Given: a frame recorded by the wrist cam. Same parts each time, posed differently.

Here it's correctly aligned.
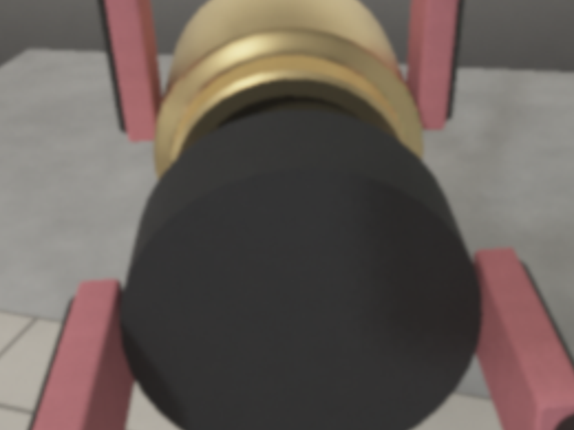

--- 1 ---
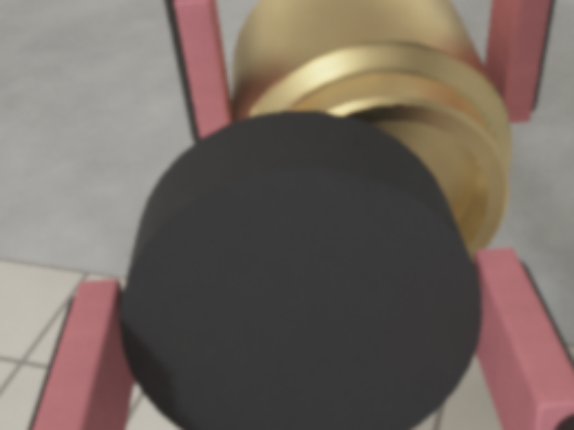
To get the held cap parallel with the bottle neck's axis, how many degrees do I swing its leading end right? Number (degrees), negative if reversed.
0.0
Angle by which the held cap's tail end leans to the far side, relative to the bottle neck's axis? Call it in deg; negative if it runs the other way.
-8.5
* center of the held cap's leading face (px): (297, 257)
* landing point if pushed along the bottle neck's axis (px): (291, 200)

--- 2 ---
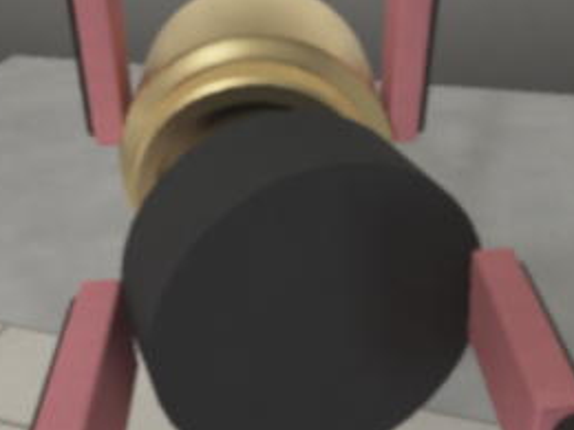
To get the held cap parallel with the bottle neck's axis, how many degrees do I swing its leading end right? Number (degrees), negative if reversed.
18.2
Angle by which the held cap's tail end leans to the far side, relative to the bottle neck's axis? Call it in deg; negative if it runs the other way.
0.2
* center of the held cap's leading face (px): (280, 260)
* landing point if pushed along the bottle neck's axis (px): (277, 199)

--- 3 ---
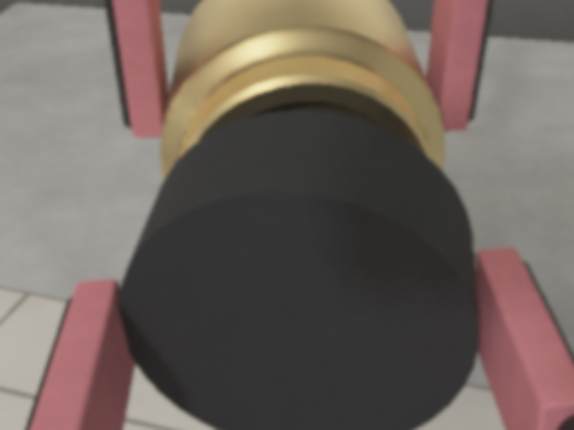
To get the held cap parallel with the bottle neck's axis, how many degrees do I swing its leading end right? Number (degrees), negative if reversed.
-9.8
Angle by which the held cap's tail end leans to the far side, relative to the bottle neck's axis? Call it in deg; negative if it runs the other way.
4.4
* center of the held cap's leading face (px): (311, 249)
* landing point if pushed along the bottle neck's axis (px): (306, 199)

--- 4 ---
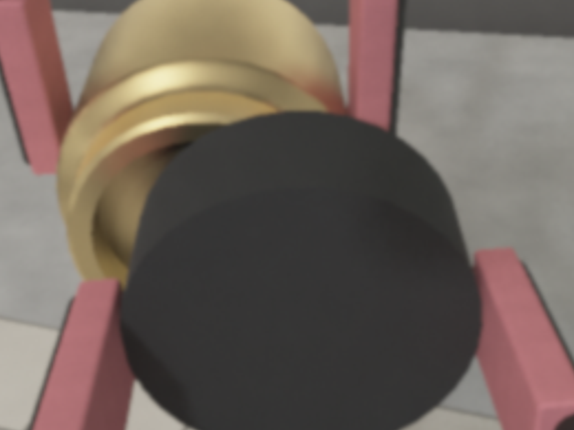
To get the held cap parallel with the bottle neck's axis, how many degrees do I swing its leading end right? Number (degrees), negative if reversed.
-1.3
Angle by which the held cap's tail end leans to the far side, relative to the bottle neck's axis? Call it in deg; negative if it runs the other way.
2.7
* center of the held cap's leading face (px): (299, 251)
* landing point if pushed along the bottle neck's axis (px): (298, 234)

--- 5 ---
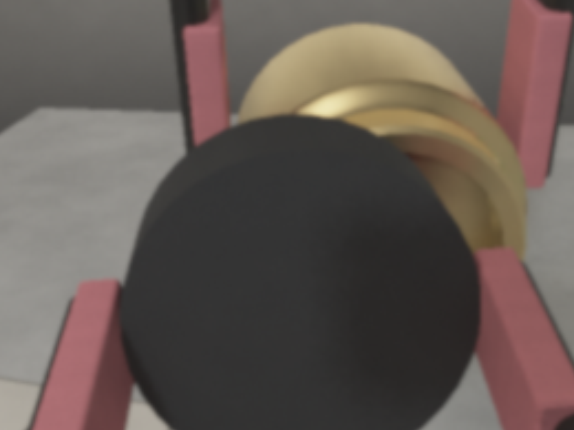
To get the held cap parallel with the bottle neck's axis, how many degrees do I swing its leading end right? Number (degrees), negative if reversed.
2.0
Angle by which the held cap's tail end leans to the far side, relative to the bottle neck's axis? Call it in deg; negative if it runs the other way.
-4.6
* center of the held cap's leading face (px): (294, 267)
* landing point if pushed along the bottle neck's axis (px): (293, 260)

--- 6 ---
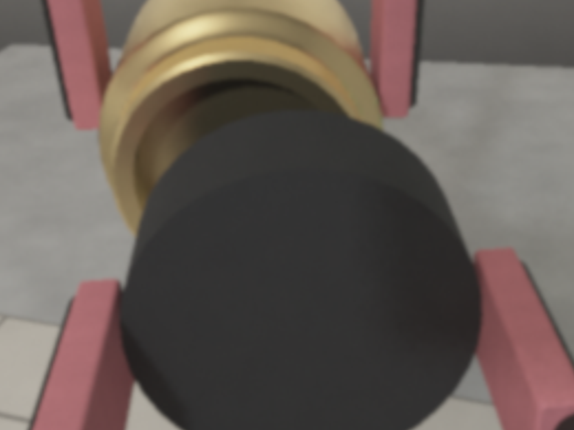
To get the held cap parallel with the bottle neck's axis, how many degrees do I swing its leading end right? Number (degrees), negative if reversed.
0.0
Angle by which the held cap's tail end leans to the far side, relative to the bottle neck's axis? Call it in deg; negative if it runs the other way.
0.0
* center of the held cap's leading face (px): (297, 257)
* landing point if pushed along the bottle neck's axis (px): (293, 207)
